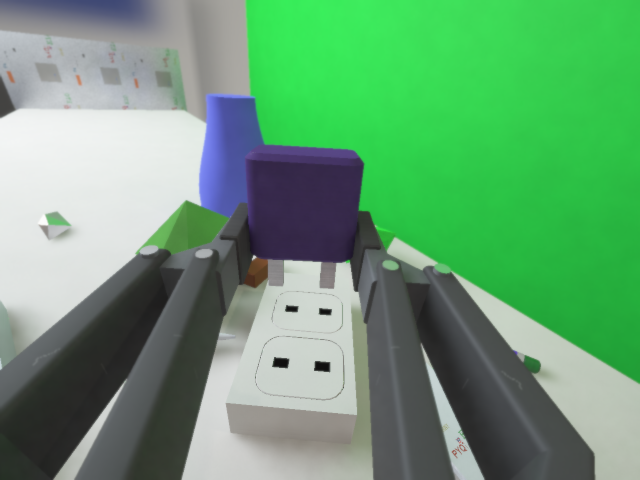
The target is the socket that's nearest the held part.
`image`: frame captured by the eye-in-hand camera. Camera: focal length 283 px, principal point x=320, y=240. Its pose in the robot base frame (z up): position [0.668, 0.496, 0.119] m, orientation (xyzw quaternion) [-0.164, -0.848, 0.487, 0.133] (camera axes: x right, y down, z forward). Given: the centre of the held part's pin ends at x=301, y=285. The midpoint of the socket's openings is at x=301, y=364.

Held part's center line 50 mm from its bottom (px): x=305, y=170
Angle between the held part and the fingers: 96°
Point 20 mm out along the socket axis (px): x=303, y=338
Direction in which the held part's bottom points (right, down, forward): [-0.06, 0.90, 0.44]
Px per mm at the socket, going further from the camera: 1.7
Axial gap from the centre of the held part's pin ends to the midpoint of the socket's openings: 52.6 mm
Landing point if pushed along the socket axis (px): x=298, y=364
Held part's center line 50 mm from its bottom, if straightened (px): x=306, y=172

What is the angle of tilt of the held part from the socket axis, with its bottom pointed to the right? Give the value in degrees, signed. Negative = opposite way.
0

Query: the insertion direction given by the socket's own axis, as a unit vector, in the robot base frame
[0.00, 0.00, -1.00]

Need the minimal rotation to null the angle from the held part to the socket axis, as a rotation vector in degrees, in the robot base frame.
[-3, 1, 0]

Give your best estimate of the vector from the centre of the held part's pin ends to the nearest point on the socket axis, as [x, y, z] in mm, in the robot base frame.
[-1.6, 0.9, 0.0]

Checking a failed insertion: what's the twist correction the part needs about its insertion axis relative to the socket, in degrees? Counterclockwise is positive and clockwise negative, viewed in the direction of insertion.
-3°

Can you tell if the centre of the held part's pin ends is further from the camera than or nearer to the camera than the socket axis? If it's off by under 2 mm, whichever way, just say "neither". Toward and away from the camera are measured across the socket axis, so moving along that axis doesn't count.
neither

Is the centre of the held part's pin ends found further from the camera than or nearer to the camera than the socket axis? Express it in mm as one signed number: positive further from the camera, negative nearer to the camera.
0.3

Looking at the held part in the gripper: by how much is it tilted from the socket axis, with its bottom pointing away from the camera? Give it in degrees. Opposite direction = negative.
-4
